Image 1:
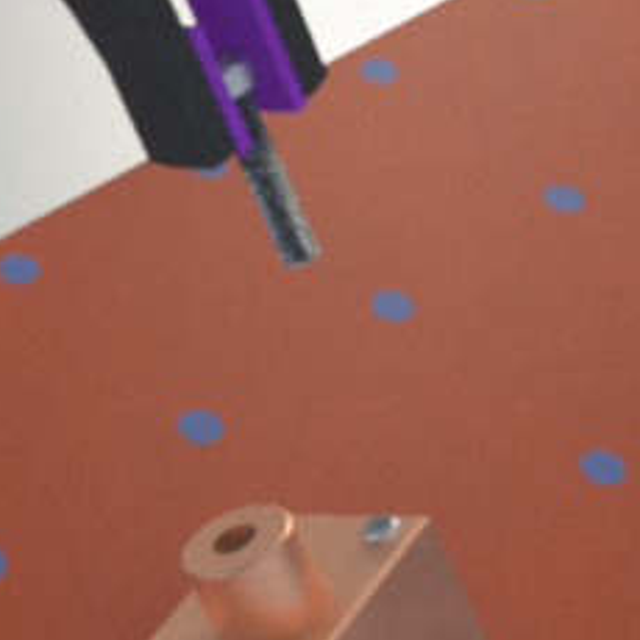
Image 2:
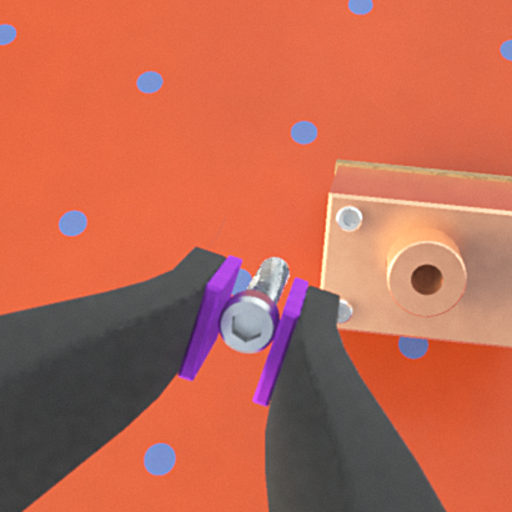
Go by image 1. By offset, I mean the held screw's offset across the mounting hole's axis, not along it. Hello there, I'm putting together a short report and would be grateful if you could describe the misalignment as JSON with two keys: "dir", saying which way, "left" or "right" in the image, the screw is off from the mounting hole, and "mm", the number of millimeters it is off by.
{"dir": "right", "mm": 27.4}
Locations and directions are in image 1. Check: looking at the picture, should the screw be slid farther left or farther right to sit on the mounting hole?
Farther left
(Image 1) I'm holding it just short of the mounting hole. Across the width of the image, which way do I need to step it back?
To the left.
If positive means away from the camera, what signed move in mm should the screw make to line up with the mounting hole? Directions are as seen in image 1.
-17.6 mm
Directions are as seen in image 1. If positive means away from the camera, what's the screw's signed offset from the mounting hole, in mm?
+17.6 mm
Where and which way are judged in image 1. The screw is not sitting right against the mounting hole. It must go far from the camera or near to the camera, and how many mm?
Near to the camera, by 17.6 mm.
